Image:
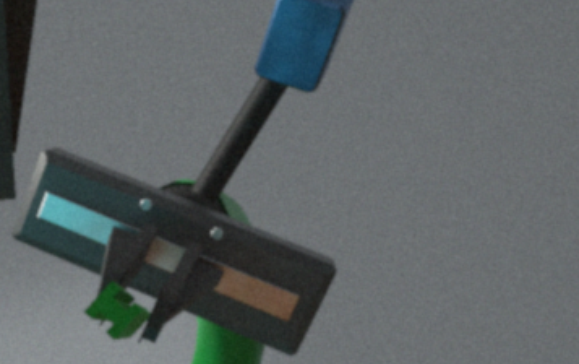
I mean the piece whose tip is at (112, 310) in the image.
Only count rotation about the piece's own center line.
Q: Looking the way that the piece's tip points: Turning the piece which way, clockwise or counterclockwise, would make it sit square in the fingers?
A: clockwise

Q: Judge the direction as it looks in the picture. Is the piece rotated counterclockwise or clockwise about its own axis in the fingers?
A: clockwise

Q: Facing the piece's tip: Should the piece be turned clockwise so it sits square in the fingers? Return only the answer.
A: no
